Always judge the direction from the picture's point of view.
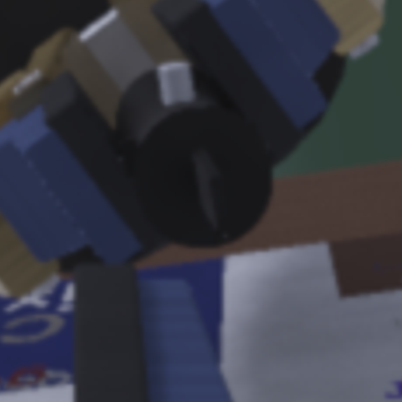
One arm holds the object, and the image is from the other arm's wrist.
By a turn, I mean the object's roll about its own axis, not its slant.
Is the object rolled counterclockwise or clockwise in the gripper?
clockwise
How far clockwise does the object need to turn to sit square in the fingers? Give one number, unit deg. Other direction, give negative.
-27
